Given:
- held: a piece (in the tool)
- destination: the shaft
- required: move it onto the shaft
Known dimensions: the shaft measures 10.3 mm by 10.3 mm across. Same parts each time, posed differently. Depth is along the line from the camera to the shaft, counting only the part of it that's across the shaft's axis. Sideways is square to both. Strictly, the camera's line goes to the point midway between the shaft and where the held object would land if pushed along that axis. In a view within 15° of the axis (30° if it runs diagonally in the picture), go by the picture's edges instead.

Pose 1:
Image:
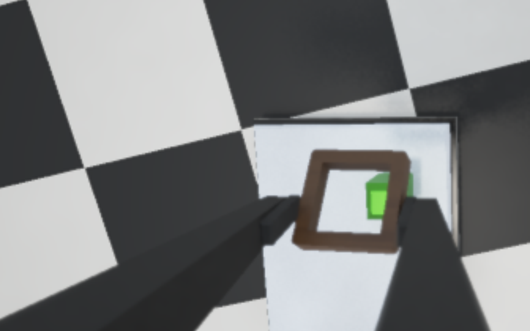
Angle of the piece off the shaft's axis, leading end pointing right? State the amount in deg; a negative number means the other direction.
+5

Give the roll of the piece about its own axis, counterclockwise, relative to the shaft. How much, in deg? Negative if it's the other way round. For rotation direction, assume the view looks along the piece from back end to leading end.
-2

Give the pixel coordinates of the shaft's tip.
(382, 203)

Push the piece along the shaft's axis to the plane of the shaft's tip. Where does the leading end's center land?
(392, 174)

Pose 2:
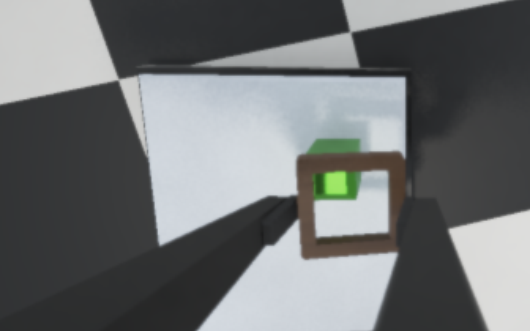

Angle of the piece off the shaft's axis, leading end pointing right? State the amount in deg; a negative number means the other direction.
-8

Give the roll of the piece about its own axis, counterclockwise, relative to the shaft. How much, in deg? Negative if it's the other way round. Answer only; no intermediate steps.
0

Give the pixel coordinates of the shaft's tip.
(330, 179)

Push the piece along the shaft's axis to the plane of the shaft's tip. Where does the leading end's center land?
(353, 194)

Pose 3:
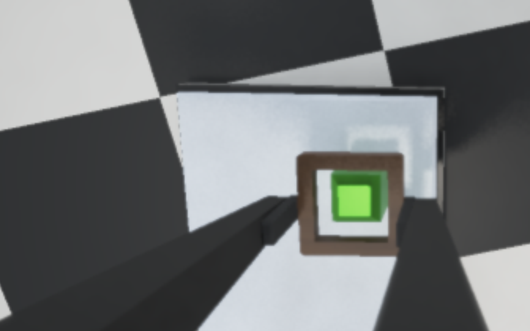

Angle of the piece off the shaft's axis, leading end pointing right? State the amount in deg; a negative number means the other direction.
0

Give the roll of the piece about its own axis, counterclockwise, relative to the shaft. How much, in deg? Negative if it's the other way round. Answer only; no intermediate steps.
0

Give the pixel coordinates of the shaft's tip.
(354, 201)

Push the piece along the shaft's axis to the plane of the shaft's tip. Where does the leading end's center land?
(354, 201)

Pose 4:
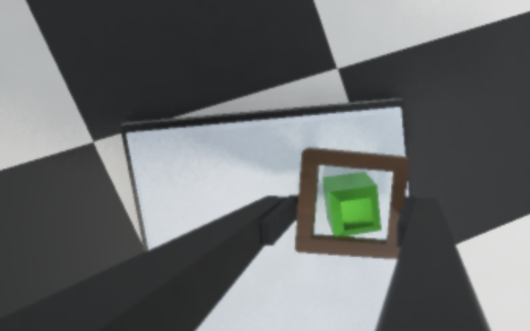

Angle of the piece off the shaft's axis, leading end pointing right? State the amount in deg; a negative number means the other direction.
+10

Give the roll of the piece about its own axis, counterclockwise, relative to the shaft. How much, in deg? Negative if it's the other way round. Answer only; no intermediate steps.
-11

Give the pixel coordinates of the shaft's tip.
(357, 214)

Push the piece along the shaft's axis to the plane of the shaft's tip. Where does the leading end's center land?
(351, 197)

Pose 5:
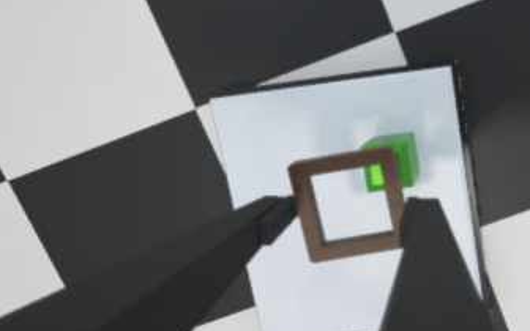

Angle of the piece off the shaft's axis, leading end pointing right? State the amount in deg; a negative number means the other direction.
-2

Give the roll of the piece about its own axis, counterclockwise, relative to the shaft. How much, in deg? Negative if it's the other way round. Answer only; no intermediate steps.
+2

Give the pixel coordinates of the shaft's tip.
(385, 168)

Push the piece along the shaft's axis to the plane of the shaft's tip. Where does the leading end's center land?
(360, 192)

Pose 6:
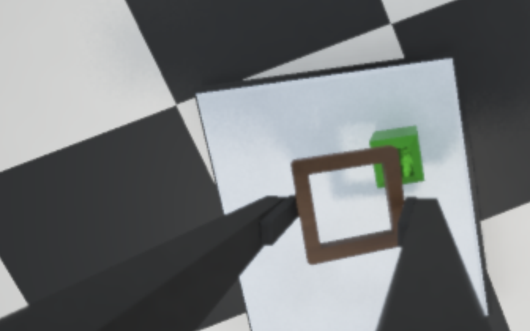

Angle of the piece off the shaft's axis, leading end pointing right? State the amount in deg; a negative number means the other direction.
-13

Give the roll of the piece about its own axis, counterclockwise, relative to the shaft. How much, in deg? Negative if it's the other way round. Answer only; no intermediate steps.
-2

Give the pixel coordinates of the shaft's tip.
(396, 163)

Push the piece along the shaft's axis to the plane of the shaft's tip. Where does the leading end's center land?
(352, 198)

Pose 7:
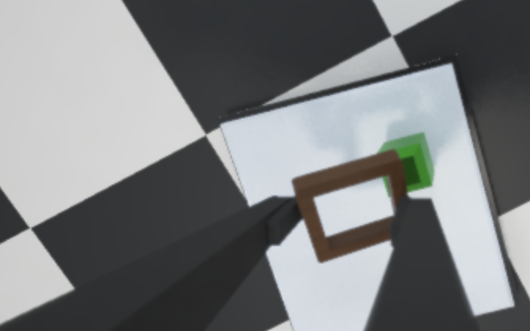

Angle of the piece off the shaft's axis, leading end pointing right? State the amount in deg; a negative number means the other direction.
-32

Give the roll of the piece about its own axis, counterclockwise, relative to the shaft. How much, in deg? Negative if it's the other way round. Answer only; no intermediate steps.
-6

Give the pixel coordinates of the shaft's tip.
(403, 172)

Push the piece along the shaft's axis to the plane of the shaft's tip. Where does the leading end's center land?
(361, 188)

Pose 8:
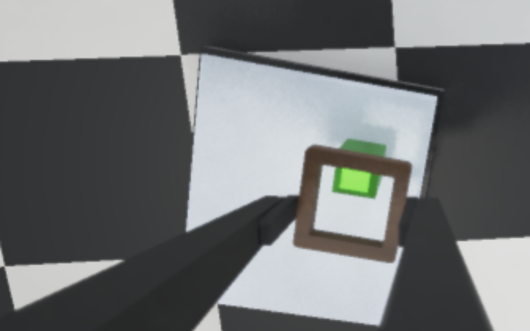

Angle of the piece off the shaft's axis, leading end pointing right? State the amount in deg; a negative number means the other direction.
+2

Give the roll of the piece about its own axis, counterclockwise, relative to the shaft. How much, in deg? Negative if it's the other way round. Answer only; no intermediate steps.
0

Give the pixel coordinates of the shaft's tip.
(355, 177)

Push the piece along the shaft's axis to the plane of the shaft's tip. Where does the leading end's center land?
(363, 182)
